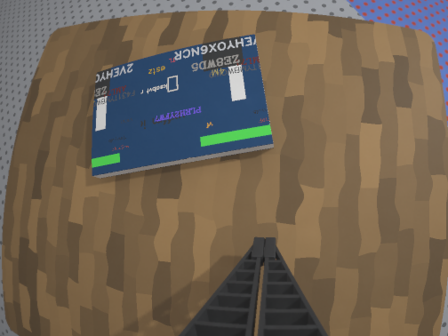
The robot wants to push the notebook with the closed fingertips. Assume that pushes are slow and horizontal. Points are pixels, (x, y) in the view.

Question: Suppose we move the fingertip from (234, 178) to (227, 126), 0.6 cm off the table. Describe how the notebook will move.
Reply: It slides, and turns counterclockwise by about 10° (seen from above).
